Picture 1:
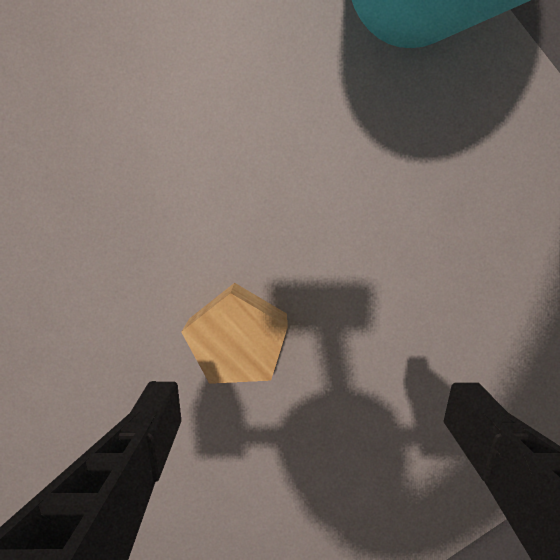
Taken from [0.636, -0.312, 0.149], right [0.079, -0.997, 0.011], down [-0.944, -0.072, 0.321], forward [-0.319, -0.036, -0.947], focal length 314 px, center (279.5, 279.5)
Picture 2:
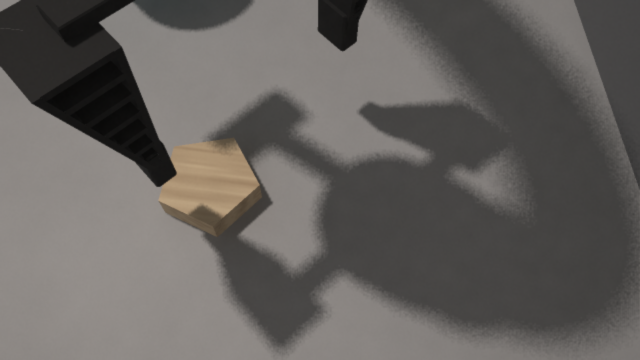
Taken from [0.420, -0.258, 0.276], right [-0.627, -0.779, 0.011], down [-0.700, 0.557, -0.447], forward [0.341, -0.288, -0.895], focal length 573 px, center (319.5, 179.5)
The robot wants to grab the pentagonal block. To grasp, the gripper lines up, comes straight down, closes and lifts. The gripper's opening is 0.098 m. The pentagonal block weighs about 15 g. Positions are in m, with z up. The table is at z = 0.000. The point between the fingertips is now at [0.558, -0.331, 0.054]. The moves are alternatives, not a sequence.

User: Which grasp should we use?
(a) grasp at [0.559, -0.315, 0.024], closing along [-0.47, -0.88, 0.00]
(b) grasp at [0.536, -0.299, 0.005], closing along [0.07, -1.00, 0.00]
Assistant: (b)

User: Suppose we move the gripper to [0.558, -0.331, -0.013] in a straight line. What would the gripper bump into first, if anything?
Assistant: The pentagonal block

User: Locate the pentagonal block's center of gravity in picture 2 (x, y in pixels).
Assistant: [210, 184]

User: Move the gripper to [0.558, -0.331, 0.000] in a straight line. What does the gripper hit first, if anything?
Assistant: The pentagonal block

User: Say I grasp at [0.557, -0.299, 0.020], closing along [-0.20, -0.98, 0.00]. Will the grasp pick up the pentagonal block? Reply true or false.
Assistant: false

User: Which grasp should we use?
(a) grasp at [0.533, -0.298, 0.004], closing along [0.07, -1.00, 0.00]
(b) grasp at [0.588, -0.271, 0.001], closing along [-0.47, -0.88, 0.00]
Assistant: (a)

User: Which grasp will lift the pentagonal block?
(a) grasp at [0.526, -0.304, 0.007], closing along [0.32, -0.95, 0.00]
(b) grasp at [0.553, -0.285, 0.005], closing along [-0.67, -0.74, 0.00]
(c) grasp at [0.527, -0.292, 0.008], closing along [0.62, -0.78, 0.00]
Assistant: (b)

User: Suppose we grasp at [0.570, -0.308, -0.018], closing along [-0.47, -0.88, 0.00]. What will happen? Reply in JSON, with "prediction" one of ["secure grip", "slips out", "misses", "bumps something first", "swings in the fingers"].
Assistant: {"prediction": "bumps something first"}
